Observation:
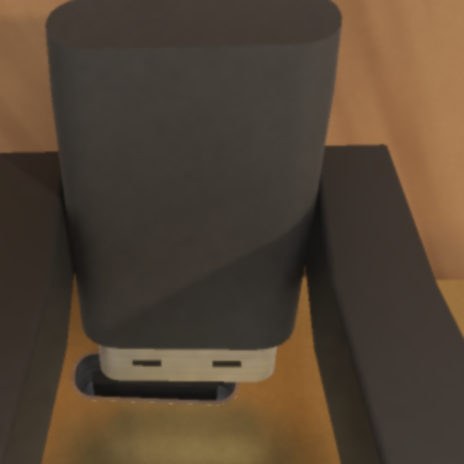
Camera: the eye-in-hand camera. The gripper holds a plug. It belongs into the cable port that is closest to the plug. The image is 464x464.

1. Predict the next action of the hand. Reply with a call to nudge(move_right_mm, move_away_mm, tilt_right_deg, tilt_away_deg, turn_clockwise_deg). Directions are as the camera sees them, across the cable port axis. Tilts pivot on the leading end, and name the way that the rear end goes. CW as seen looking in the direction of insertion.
nudge(-4.3, 3.0, -1, -8, 2)

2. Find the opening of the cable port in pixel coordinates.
(154, 376)

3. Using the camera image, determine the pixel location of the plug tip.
(186, 362)

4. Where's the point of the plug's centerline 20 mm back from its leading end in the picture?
(187, 250)

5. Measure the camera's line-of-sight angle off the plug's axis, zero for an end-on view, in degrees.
38

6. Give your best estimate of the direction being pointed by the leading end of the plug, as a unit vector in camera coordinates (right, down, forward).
[0.06, 0.67, 0.74]

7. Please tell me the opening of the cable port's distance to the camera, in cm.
11.3 cm

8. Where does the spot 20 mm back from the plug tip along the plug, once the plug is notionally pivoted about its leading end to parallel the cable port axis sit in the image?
(187, 270)
